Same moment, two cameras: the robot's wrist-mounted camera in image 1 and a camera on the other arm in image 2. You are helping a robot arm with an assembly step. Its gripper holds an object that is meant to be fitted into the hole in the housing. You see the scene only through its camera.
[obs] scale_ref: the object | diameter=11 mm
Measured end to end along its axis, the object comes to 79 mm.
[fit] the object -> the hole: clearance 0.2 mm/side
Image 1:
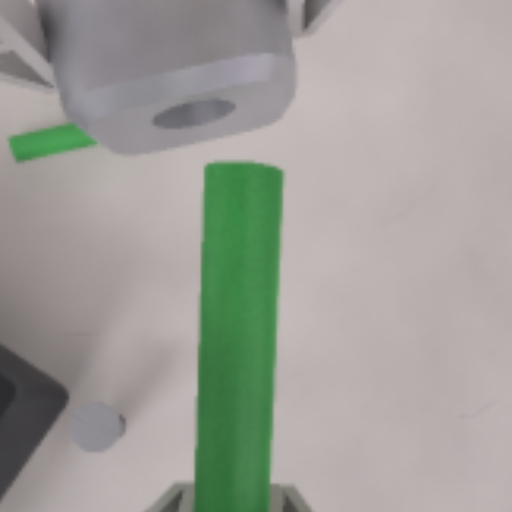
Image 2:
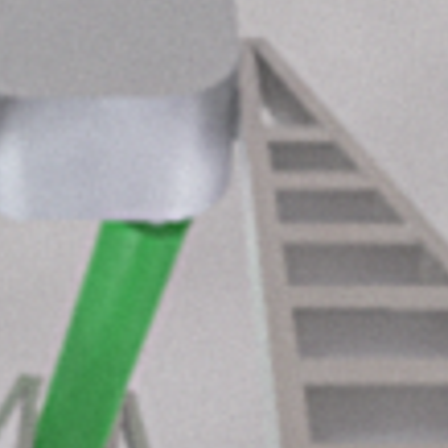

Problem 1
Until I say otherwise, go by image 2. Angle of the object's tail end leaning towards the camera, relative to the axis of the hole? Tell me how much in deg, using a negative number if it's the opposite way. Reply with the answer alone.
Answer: 1
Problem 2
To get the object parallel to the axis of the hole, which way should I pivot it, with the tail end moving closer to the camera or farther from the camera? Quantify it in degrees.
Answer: 1° farther
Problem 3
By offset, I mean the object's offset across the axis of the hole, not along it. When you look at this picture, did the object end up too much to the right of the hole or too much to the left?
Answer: right
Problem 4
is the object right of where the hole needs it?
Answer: yes
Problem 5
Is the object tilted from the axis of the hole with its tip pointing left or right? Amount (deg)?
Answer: 15° right
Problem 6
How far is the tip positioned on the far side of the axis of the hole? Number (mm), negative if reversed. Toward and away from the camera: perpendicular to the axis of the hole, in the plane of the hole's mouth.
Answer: 1.1
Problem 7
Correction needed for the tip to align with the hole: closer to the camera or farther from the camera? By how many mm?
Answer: 1.1 mm closer
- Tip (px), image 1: (244, 170)
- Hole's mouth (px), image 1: (193, 114)
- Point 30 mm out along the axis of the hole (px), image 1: (243, 333)
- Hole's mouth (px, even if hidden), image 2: (110, 163)
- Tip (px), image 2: (152, 202)
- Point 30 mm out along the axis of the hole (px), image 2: (116, 324)
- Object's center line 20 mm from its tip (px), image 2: (115, 307)
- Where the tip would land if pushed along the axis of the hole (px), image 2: (151, 154)
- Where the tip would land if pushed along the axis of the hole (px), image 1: (230, 109)
